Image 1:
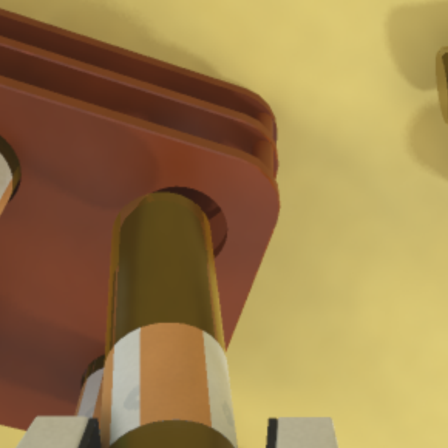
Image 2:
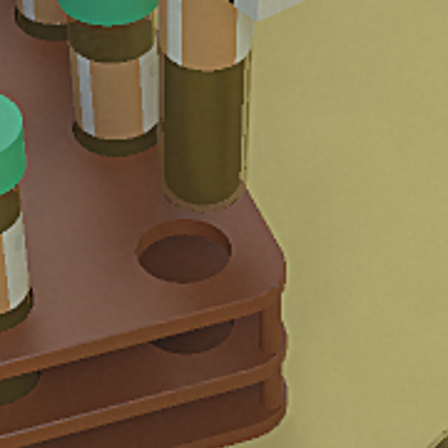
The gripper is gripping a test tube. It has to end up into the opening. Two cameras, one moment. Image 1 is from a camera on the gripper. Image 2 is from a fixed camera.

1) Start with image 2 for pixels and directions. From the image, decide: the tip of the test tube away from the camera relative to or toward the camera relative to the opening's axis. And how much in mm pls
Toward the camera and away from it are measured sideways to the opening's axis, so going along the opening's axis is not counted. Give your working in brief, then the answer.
Image 2: tip at (202, 182), opening at (183, 250)
Image 1: tip at (161, 232), opening at (179, 229)
Let g be the gap along the axis, d the offset away from image 2's camera, and s the offset to the right in image 2
s ≈ 4.6 mm
In image 2 it looks 14.5 mm out along the axis: 0.74 g + 0.67 d = 14.5
In image 1 it looks -3.3 mm across the axis (right is positive): -0.9 d + 0.44 s = -3.3
Solving: g = 14.2 mm, d = 5.9 mm
Answer: 5.9 mm away
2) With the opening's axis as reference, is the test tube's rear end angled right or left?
right
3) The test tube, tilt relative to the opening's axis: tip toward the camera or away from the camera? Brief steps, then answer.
If it were straight, the test tube would be seen about 49° from end-on
It's seen about 43° from end-on
Its rear end leans 49 - 43 = 6° toward the camera, so its tip points away from the camera
Answer: away
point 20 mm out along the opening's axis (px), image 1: (171, 279)
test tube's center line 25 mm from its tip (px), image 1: (164, 306)
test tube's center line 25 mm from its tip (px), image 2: (204, 99)
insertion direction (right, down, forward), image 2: [-0.04, 0.68, 0.73]
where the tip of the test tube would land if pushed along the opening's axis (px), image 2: (204, 231)
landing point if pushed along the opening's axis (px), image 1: (168, 199)
